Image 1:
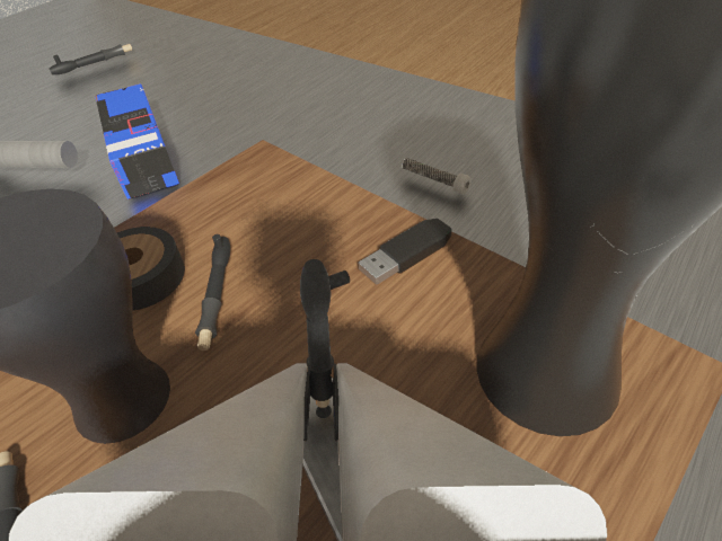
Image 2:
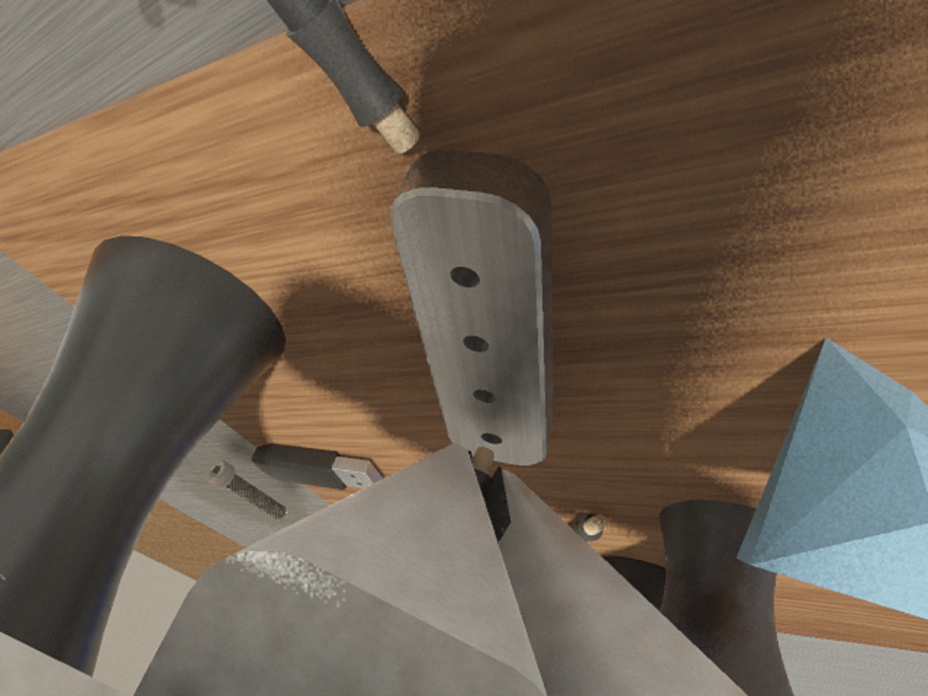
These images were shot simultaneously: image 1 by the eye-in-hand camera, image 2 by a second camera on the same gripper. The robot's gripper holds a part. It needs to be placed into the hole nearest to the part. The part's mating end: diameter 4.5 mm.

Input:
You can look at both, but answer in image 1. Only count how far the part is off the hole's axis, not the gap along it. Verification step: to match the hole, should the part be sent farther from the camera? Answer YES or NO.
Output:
NO
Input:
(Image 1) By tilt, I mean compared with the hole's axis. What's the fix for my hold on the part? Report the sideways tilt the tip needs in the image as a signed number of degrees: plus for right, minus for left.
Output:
4.6°
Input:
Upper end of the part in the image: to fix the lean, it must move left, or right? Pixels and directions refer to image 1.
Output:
left
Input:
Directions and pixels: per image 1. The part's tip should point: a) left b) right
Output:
b
